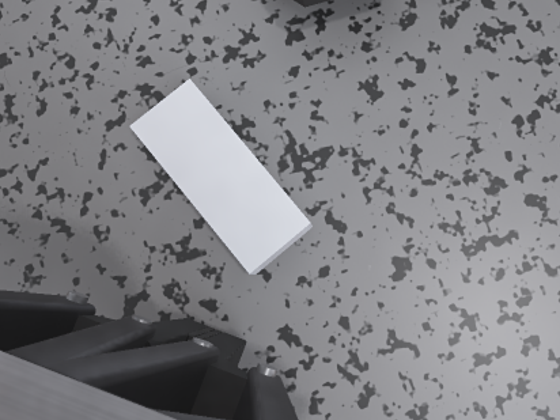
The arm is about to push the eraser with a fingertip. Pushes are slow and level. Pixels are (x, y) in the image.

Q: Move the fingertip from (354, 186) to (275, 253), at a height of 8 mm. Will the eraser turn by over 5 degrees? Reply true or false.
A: true
